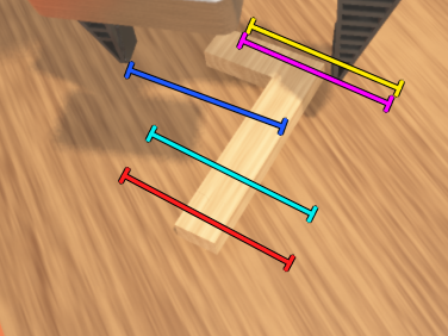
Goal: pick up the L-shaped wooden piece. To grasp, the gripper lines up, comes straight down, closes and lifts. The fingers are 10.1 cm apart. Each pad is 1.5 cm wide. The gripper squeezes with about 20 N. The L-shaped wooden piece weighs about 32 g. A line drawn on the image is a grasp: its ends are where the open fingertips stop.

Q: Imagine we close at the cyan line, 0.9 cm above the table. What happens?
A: It's held firmly, and lifts cleanly.
